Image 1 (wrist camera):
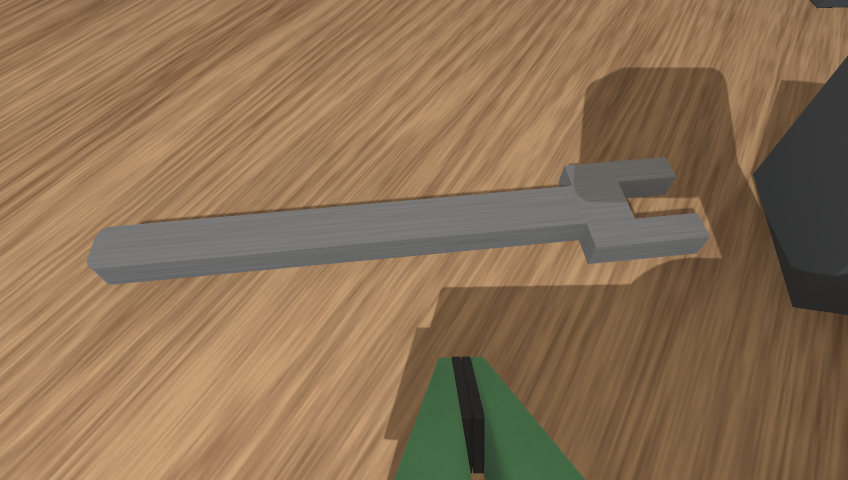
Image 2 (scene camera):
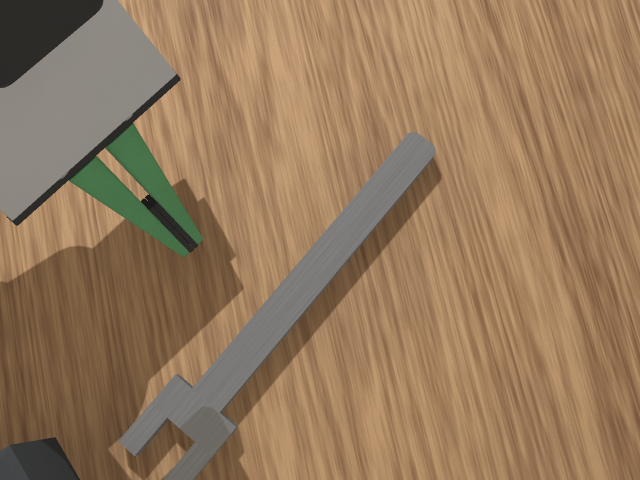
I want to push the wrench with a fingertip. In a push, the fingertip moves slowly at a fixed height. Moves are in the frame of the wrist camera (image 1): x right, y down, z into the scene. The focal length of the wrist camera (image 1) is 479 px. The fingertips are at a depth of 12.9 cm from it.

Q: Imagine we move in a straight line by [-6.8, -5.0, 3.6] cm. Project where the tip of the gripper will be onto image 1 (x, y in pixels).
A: [256, 203]

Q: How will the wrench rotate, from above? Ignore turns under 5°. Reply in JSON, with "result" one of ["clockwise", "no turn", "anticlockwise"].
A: {"result": "clockwise"}
